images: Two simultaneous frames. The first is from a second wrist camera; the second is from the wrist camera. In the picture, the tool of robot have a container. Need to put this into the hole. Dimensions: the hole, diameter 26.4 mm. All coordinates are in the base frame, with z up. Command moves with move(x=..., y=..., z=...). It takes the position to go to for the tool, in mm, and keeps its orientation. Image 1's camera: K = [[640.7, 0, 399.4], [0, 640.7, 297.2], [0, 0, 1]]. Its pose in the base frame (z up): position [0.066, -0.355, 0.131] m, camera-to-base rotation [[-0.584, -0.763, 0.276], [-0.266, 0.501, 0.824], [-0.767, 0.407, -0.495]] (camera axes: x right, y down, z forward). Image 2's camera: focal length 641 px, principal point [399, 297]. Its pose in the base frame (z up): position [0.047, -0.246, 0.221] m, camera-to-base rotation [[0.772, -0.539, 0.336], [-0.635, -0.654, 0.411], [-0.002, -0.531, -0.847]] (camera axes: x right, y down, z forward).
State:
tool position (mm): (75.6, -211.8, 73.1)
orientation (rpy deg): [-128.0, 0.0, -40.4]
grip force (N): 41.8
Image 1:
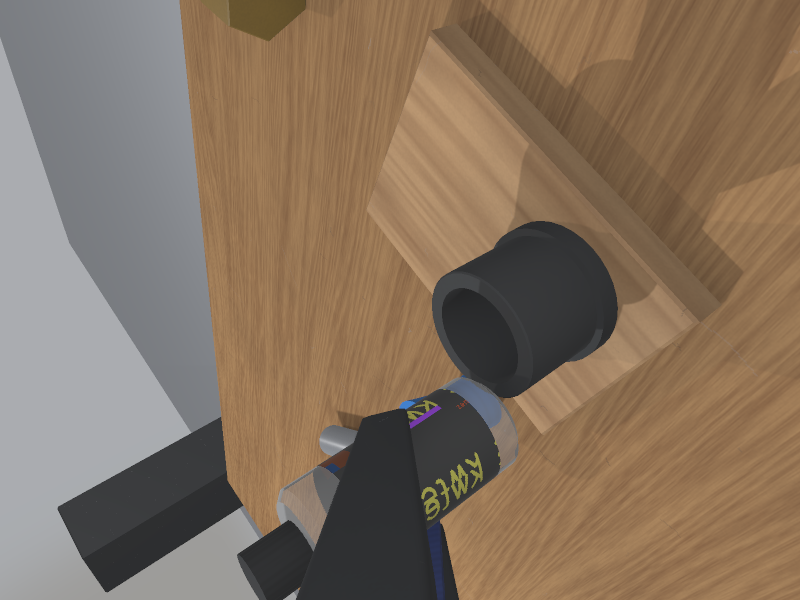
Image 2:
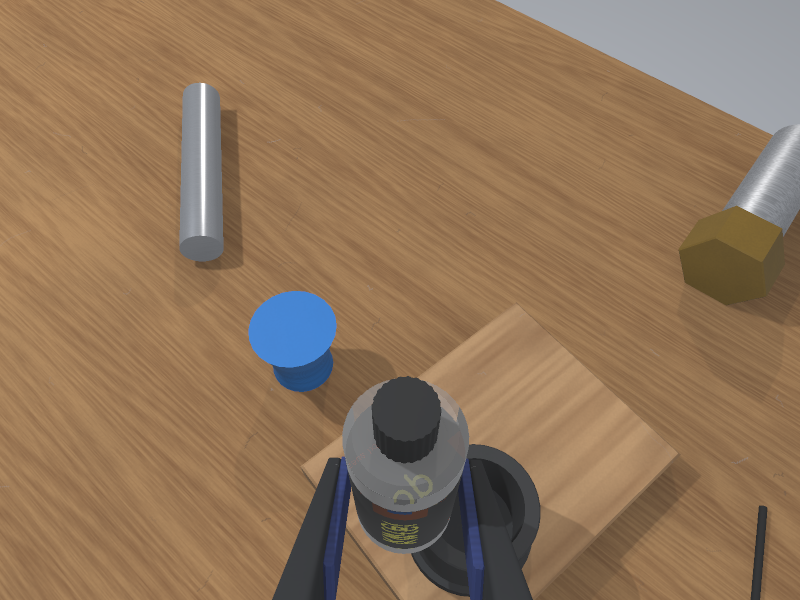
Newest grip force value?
41.8 N

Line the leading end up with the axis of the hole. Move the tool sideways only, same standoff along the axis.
move(x=92.2, y=-223.5, z=73.1)
